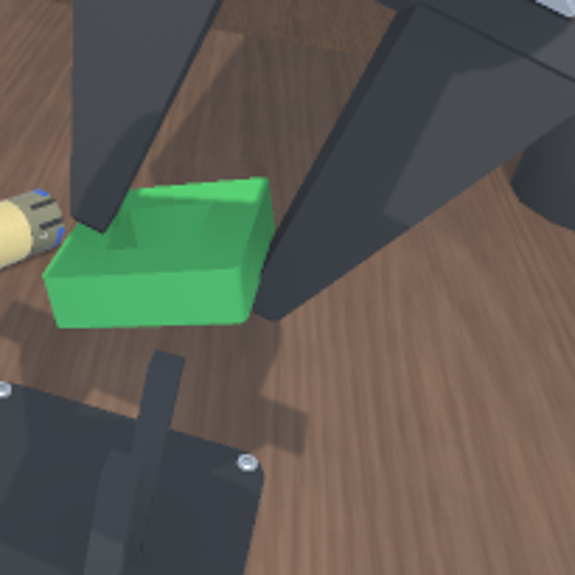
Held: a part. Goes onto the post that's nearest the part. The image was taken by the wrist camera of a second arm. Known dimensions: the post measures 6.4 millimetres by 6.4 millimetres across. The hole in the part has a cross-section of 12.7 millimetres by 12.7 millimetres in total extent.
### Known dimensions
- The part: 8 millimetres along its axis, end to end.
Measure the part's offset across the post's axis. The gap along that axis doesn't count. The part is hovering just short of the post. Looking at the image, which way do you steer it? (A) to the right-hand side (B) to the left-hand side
B
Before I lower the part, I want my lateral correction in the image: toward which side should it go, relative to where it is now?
The left.
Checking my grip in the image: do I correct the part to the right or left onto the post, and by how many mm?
Left, 1 mm
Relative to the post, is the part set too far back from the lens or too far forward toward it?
Too far forward toward the lens, 1 mm.
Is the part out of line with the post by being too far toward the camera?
Yes
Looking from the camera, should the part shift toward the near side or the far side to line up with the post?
Far side
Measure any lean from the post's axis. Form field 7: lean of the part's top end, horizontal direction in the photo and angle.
Left, 20°
